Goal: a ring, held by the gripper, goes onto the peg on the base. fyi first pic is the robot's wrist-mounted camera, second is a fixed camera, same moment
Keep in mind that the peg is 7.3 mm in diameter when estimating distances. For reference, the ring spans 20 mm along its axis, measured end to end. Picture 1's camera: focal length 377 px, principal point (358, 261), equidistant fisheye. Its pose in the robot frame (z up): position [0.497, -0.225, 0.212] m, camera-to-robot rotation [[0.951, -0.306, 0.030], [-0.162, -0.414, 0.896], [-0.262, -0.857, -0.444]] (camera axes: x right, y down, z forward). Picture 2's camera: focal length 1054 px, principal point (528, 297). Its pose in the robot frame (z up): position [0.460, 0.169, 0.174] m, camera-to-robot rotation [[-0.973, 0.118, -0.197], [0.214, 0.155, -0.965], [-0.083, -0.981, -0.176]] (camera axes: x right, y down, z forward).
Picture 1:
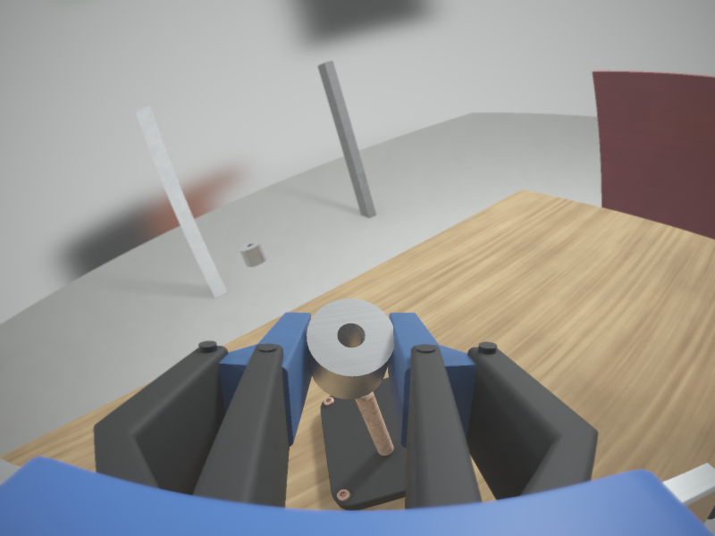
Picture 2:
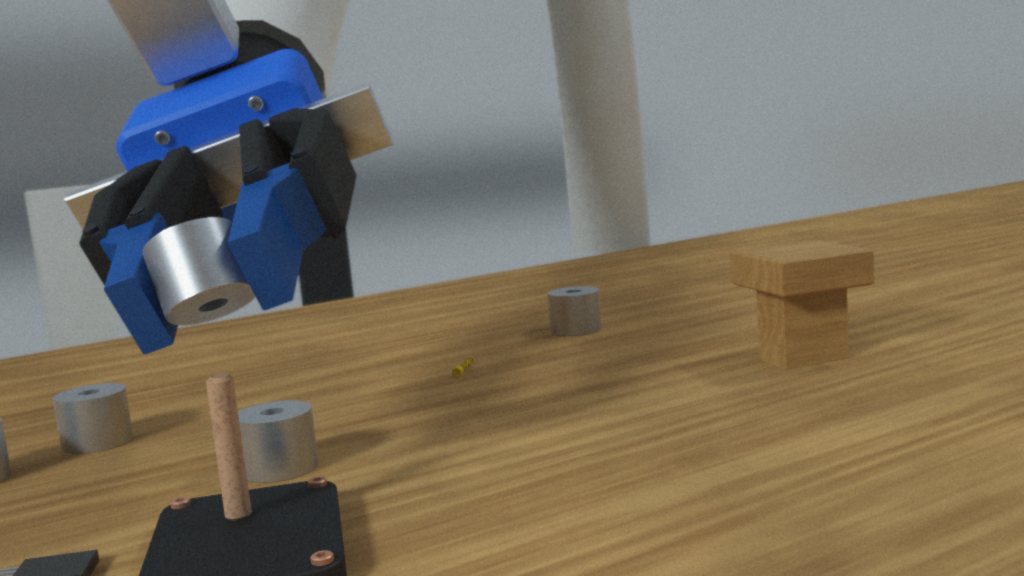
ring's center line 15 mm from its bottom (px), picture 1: (350, 343)
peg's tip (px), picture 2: (219, 375)
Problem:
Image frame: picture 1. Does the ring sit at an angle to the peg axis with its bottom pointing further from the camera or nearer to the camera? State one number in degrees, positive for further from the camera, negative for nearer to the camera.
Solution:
28
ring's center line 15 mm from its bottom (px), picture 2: (195, 256)
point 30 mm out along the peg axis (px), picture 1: (339, 332)
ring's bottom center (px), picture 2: (213, 305)
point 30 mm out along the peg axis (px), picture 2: (204, 267)
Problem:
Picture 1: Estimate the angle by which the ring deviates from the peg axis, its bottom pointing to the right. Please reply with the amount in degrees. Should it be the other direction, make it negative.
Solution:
-11
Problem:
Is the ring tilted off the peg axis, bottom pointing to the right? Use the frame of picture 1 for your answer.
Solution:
no
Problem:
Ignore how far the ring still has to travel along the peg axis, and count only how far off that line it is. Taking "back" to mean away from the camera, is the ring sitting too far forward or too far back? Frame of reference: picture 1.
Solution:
too far forward
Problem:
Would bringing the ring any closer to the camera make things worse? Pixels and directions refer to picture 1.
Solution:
Yes
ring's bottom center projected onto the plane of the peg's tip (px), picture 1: (362, 399)
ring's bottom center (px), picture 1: (348, 363)
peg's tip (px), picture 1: (362, 392)
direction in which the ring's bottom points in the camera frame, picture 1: [-0.07, 0.64, 0.77]
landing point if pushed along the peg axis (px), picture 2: (222, 372)
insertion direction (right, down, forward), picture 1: [0.26, 0.86, 0.44]
